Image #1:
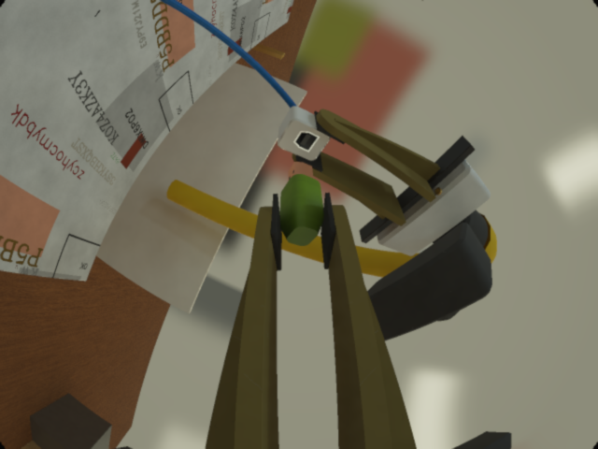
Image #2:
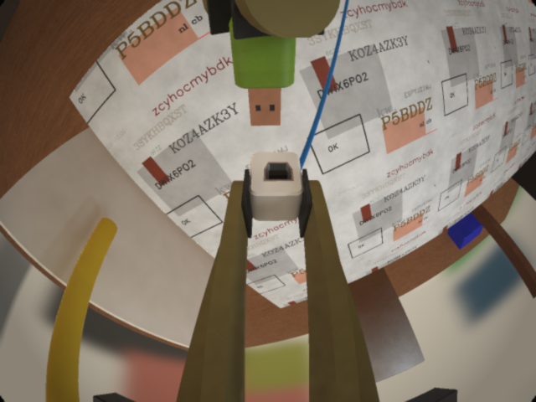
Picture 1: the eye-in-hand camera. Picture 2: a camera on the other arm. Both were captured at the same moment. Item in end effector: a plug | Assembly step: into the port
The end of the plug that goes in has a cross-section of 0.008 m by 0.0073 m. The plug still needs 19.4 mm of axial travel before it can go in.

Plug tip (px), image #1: (299, 169)
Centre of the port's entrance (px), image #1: (305, 140)
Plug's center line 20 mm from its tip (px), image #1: (300, 204)
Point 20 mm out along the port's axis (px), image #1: (308, 165)
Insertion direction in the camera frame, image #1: [-0.03, -0.78, 0.63]
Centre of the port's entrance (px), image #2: (278, 171)
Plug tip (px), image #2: (265, 119)
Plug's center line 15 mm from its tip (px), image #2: (264, 69)
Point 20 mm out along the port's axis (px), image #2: (279, 120)
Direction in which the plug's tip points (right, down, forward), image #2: [0.02, 0.60, 0.80]
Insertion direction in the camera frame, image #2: [0.02, 0.59, 0.80]
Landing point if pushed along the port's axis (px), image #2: (266, 167)
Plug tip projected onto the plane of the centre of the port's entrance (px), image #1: (298, 145)
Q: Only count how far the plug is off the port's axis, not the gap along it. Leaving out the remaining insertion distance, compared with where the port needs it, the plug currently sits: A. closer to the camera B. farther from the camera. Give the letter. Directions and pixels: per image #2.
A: B
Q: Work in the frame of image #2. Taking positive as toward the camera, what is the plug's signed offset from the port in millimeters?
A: -2 mm
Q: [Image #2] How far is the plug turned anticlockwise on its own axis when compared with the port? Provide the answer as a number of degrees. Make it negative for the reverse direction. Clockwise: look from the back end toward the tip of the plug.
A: 0
